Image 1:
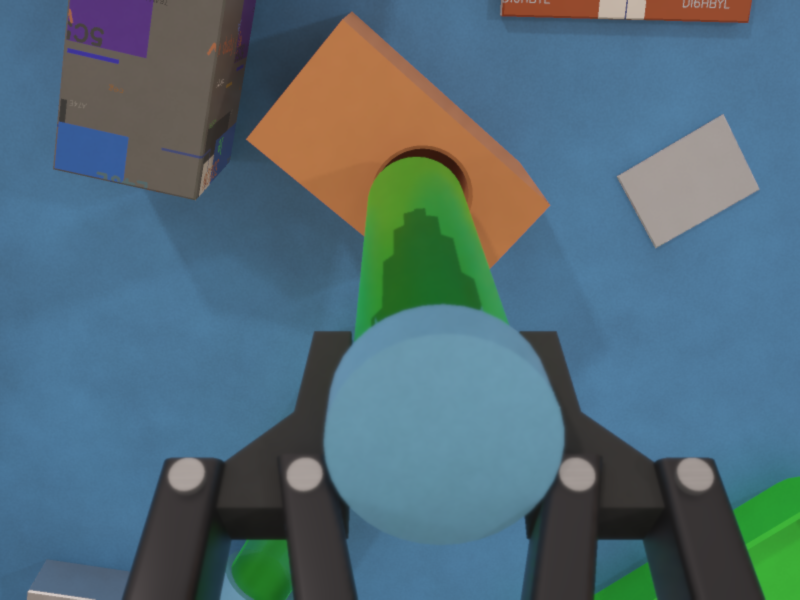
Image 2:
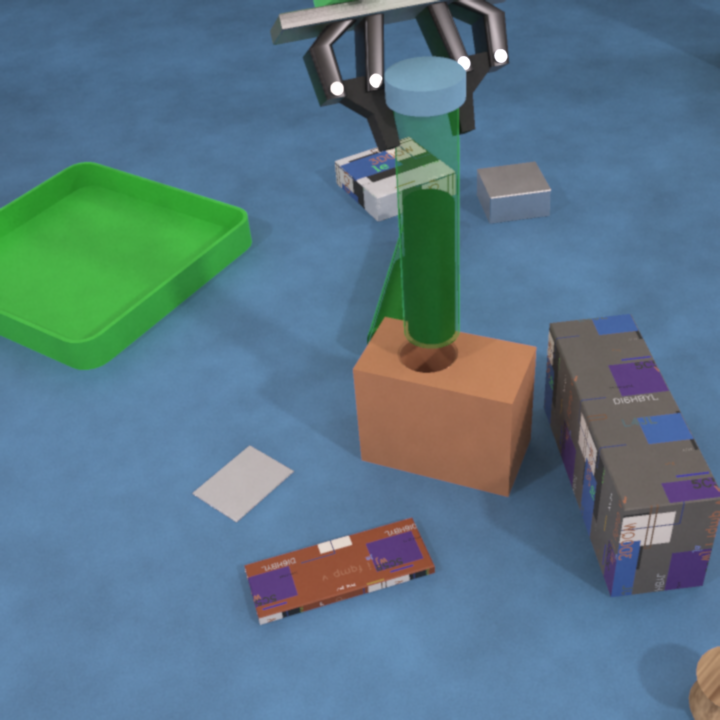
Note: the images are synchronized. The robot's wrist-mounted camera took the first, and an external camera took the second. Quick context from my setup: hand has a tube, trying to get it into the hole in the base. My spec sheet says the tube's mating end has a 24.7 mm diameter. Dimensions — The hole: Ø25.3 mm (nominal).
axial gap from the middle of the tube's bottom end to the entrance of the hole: 11.7 mm
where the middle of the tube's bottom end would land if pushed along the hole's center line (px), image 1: (414, 193)
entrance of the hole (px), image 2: (427, 352)
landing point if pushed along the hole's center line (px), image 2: (432, 352)
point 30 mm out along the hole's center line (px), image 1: (426, 226)
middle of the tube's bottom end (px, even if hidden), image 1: (415, 204)
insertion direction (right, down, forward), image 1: [-0.01, -0.35, 0.94]
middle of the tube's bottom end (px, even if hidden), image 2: (431, 332)

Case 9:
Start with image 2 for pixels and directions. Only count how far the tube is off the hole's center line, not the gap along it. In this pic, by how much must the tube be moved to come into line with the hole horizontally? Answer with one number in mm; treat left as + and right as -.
+2.1 mm

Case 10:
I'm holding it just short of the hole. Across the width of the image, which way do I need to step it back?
To the left.
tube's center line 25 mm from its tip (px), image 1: (419, 231)
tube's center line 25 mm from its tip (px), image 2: (430, 286)

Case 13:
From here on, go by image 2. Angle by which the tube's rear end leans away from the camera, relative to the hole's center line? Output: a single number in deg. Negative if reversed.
0

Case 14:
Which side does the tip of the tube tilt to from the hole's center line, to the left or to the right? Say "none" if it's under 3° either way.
none
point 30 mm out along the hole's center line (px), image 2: (426, 299)
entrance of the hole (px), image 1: (421, 196)
